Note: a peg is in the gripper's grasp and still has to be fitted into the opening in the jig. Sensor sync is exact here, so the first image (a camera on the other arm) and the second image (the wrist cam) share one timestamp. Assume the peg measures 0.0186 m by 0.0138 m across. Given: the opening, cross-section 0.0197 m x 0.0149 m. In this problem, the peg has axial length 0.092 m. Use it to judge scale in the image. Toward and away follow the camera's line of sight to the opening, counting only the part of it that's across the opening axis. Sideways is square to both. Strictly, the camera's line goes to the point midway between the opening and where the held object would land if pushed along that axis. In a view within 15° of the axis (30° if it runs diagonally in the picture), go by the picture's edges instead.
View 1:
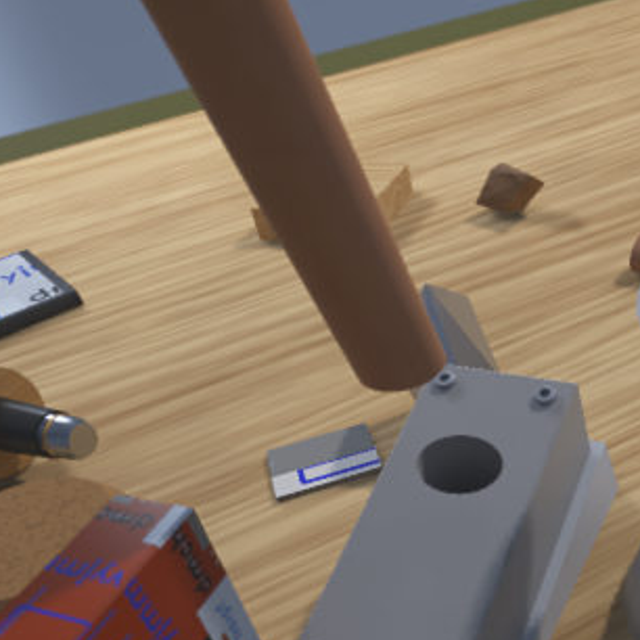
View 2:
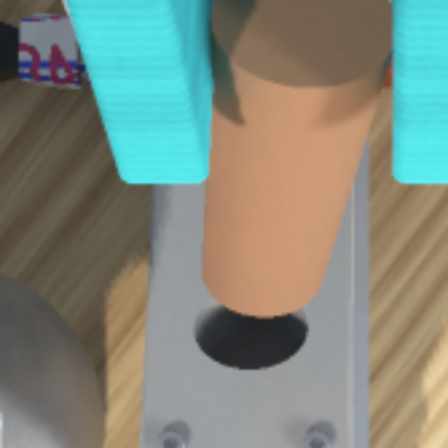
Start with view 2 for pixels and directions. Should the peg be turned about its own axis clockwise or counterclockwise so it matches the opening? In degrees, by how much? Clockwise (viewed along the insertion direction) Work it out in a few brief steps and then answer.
Across its tip, its midline runs from [203, 271] to [322, 275]
Matched to the opening, that would run from [203, 271] to [322, 275]
So it's rolled about 0°
So: 0°

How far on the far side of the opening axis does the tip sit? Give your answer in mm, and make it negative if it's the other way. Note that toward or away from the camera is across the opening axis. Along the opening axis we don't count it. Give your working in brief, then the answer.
View 2: tip at [262, 273], opening at [250, 328]
View 1: tip at [400, 365], opening at [459, 464]
Let g be the gap along the axis, d the offset away from view 2's camera, and s the offset to the right in view 2
s ≈ 3.8 mm
In view 2 it looks 7.8 mm out along the axis: 0.33 g + 0.94 d - 0.02 s = 7.8
In view 1 it looks 20.8 mm out along the axis: 0.61 g - 0.69 d + 0.38 s = 20.8
Solving: g = 29.5 mm, d = -2.0 mm
So: -2.0

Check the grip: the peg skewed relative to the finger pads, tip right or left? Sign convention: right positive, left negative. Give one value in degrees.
-7

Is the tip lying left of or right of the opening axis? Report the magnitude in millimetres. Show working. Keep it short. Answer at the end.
Tip at [262, 273], opening at [250, 328]
Gap along the axis ≈ 29.4 mm
Pushed straight in, it lands at [274, 333]
Its miss has a component of 22.0 px right
Scale that way ≈ 5.85 px/mm
Offset = 22.0 / 5.85 = 3.8 mm
So: Right, 3.8 mm

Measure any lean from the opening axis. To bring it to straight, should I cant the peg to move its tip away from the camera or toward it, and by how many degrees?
Tip toward the camera, 6°

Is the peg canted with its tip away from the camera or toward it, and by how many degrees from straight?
Tip away from the camera, 6°

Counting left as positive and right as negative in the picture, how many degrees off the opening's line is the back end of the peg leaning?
-5°

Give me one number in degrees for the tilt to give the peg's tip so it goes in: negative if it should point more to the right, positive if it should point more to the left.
-5°
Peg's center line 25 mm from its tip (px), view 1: [341, 249]
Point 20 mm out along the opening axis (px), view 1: [432, 405]
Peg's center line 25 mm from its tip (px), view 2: [271, 225]
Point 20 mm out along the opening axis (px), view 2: [241, 287]
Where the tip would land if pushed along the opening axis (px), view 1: [443, 456]
